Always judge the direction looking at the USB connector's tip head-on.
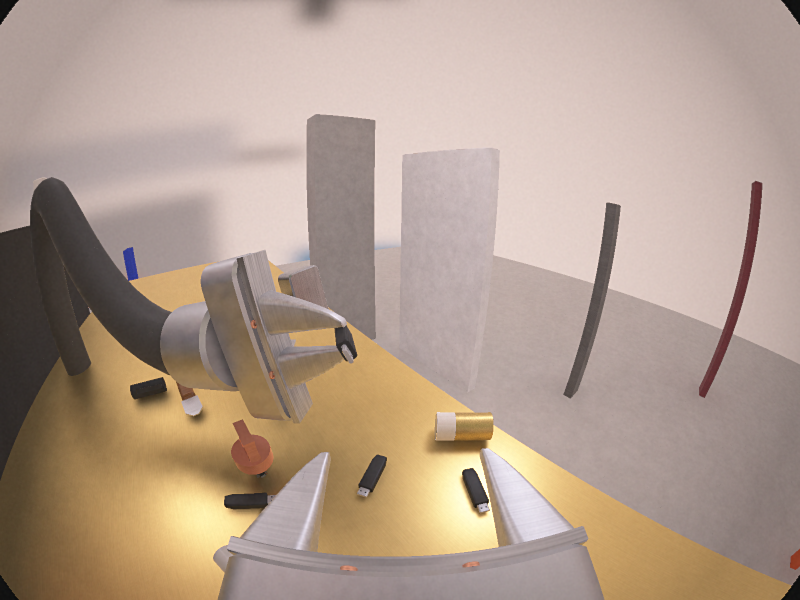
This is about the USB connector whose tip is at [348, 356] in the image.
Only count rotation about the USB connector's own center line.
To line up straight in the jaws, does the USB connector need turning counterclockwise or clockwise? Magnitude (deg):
Clockwise, 16°
